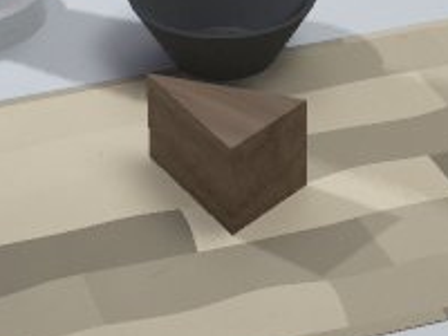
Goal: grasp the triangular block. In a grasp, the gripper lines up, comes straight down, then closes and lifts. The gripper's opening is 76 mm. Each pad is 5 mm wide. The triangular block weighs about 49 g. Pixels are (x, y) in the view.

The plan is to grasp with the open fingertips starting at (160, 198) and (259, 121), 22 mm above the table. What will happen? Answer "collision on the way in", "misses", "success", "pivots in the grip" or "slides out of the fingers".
success
